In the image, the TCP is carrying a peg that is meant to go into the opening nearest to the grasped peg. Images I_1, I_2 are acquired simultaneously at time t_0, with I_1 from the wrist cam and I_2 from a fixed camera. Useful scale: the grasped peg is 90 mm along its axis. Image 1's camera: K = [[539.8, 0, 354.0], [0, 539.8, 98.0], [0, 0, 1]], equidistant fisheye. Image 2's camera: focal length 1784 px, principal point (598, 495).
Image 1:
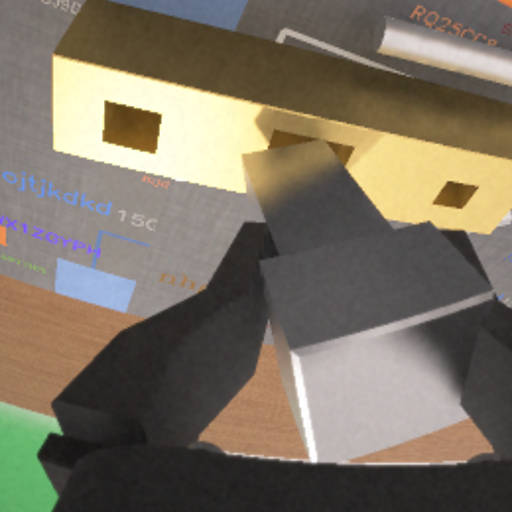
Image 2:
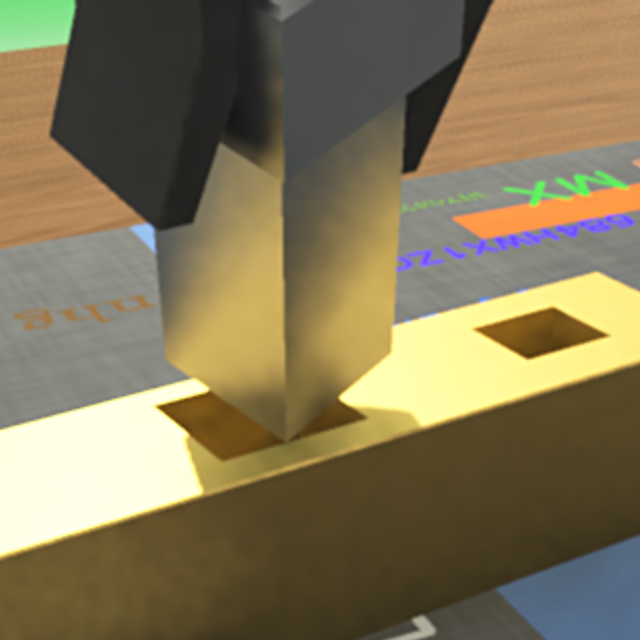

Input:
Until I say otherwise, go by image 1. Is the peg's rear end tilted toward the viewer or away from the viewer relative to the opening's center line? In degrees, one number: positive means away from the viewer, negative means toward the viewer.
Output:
-21

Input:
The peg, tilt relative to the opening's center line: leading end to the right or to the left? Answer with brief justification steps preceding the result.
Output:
Leading end at (286, 182)
50 mm back along its center line: (333, 273)
If it were straight, that would be at (285, 324)
The difference has a component of 48.3 px to the right
At about 4.02 px/mm, that's 48.3 / 4.02 = 12.0 mm
Its rear end leans asin(12.0 / 50) = 14° that way, so its leading end points to the left
Answer: left

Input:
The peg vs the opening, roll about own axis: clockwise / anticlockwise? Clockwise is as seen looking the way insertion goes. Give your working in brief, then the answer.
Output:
Across its leading end, its midline runs from (249, 189) to (322, 175)
Matched to the opening, that would run from (249, 178) to (321, 186)
So it's rolled about 19° anticlockwise
Answer: anticlockwise

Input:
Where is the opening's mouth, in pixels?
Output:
(303, 166)

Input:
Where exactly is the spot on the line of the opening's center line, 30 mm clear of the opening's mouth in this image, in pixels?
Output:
(304, 241)

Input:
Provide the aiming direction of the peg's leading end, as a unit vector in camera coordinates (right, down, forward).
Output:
[-0.33, -0.30, 0.89]

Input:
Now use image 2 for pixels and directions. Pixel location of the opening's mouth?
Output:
(259, 411)

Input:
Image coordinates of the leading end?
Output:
(280, 361)

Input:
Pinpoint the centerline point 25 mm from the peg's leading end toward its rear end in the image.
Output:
(278, 253)

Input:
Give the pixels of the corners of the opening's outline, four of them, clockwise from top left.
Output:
(151, 405), (293, 367), (369, 418), (222, 461)

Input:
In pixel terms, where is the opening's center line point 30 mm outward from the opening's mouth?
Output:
(241, 240)

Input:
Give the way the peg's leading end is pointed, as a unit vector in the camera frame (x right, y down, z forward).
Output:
[-0.13, 0.61, 0.78]

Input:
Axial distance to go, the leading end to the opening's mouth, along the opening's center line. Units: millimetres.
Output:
7.3 mm

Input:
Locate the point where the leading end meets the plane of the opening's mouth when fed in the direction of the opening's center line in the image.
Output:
(284, 401)

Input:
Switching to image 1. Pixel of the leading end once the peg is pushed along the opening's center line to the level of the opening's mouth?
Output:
(286, 166)

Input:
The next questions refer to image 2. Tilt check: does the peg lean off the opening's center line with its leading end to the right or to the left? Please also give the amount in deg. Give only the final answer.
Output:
3° left

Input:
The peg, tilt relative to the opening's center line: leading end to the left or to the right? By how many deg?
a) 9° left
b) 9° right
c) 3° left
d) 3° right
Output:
c
